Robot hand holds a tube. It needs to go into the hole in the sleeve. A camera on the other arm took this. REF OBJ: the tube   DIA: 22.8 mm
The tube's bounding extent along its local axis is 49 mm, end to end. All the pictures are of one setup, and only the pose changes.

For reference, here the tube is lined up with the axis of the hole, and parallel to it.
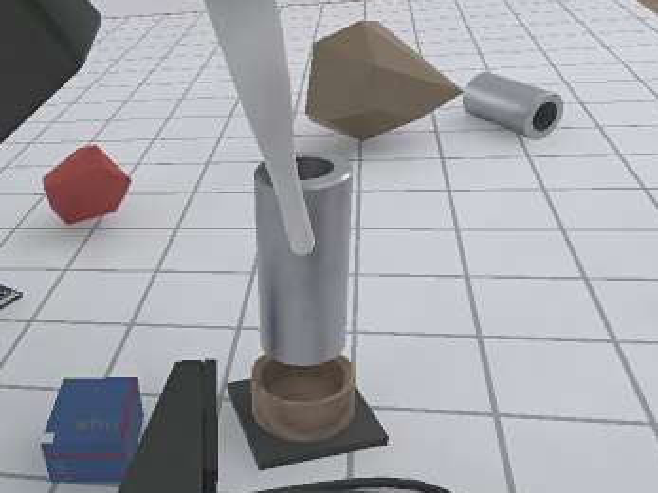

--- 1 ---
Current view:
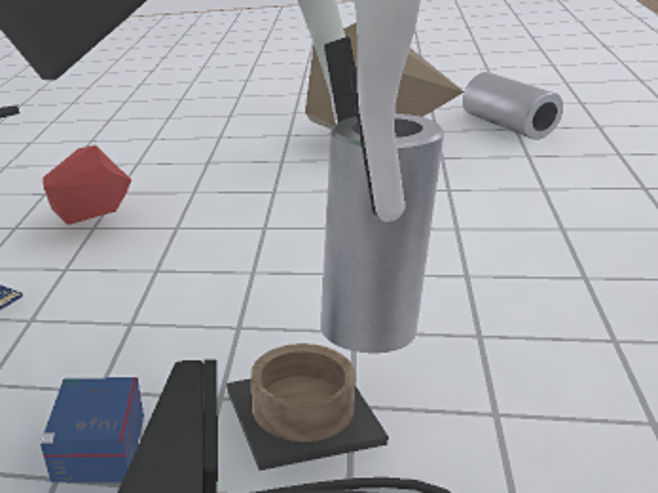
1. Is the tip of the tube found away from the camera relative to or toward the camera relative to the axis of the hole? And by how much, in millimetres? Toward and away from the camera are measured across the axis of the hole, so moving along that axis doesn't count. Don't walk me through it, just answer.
toward, 10.8 mm
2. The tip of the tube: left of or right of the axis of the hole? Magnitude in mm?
right, 16.2 mm
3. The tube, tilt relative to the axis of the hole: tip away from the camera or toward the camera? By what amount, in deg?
toward, 2°

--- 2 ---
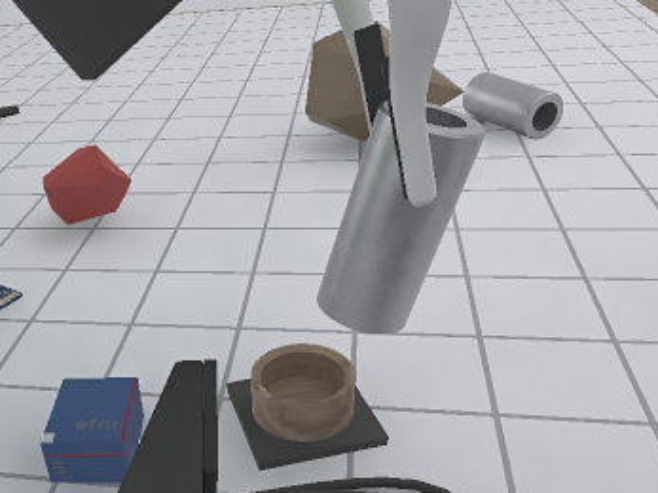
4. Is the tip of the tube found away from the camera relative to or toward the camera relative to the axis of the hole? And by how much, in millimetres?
toward, 4.8 mm
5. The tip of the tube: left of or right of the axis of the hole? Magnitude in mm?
right, 14.6 mm
